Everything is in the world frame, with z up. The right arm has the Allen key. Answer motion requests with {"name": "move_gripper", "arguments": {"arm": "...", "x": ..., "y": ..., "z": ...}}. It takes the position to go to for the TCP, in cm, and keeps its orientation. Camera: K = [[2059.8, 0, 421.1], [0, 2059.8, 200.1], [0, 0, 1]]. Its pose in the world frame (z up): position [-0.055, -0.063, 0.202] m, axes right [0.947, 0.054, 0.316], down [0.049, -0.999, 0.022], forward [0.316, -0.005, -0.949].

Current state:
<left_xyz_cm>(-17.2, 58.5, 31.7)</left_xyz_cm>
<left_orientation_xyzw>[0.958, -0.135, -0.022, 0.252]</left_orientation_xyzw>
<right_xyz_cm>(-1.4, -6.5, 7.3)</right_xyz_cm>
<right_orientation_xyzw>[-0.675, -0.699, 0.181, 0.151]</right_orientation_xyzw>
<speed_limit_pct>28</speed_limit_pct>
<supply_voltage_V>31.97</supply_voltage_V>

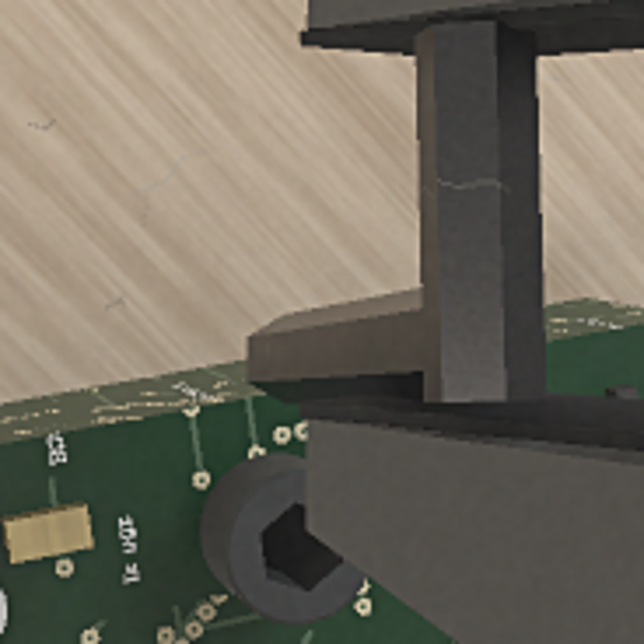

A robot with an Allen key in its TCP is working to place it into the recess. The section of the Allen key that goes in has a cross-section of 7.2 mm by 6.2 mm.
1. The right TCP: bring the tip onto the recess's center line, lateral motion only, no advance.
{"name": "move_gripper", "arguments": {"arm": "right", "x": -1.0, "y": -8.1, "z": 7.3}}
